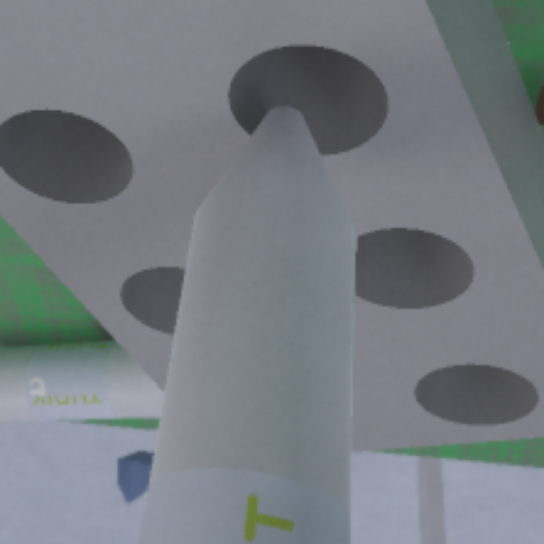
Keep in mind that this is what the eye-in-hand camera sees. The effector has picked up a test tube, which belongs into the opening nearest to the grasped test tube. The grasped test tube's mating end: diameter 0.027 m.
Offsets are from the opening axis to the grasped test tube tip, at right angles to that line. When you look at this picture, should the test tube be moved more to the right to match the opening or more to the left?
right
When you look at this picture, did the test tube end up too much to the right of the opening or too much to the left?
left
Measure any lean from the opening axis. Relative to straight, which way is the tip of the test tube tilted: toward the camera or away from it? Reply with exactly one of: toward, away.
toward
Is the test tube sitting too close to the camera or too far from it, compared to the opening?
Too far
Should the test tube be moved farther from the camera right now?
No
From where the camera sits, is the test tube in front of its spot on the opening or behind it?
behind
